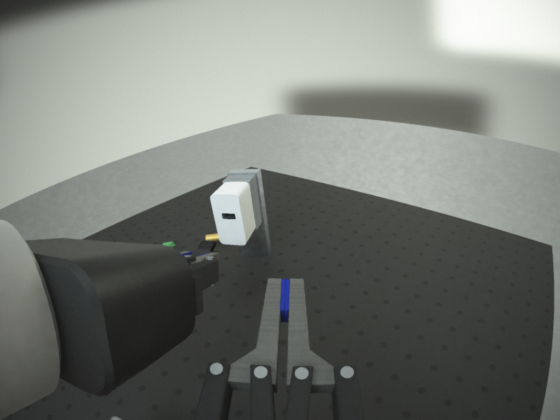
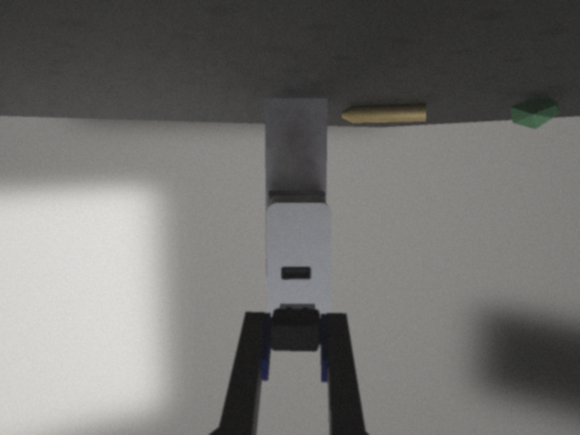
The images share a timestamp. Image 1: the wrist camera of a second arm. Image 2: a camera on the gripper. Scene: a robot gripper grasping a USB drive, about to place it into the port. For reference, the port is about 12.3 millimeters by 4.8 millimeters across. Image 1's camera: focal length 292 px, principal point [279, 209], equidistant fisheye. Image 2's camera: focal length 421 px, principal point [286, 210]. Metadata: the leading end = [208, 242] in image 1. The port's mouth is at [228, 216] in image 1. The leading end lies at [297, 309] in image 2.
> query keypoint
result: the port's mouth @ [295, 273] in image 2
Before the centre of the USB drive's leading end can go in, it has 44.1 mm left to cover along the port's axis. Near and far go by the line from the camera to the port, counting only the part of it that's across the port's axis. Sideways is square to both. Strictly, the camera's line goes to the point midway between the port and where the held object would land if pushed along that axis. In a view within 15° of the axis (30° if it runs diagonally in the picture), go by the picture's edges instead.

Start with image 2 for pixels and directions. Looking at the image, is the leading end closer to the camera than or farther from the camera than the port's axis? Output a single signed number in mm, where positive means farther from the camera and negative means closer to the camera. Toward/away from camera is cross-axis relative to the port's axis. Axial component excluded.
-0.6

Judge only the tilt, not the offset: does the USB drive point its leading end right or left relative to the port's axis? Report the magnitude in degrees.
Right, 3°

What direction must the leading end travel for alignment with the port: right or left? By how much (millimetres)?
Right, 0.6 mm

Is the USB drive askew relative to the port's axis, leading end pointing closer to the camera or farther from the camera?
Farther
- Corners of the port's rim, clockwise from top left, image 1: [222, 213], [234, 214], [235, 218], [223, 218]
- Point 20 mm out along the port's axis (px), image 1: [220, 227]
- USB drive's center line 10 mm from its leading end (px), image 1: [204, 250]
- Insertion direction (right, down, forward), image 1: [0.24, -0.45, 0.86]
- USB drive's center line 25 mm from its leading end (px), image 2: [295, 333]
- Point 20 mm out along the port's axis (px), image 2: [297, 288]
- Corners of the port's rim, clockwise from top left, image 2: [282, 267], [309, 267], [309, 278], [282, 278]
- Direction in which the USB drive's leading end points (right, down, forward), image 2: [0.06, -0.04, 1.00]
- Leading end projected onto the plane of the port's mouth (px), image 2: [294, 271]
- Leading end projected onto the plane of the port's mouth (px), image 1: [229, 216]

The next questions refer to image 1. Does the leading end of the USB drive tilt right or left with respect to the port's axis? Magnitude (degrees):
Left, 7°
